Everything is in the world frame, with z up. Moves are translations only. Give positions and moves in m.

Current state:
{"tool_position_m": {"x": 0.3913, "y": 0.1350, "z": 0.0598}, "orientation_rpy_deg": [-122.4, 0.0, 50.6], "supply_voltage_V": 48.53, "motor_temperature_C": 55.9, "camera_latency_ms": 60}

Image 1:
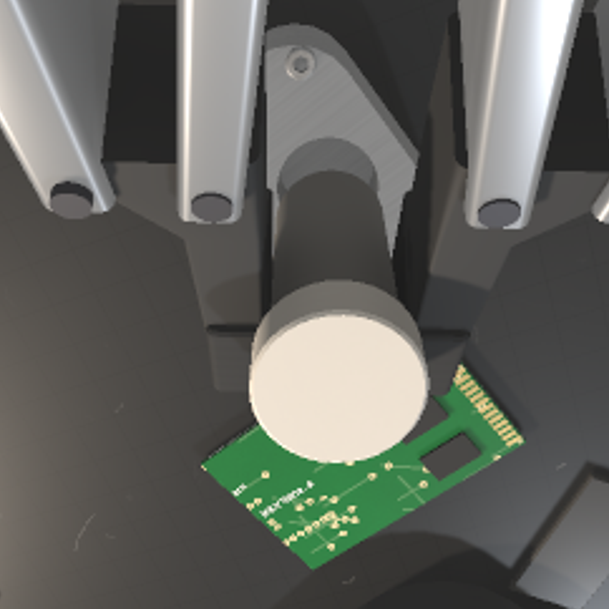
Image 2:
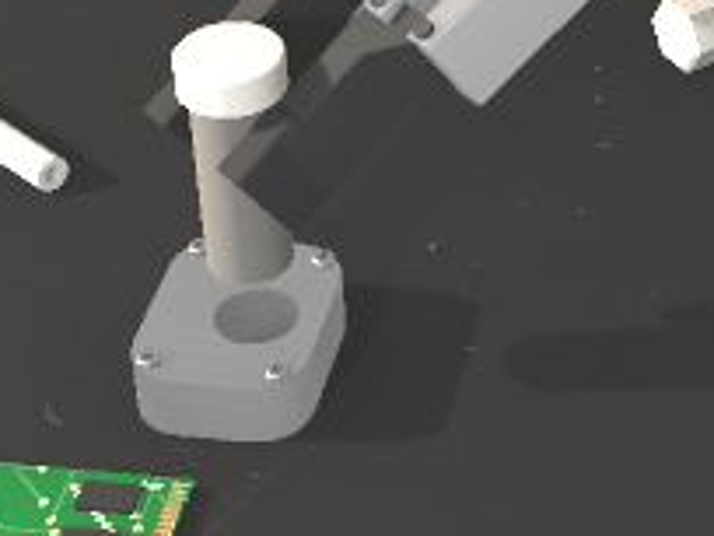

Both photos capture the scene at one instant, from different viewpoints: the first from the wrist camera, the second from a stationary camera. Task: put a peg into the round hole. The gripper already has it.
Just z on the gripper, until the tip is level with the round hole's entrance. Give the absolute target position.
{"x": 0.3913, "y": 0.1350, "z": 0.0428}
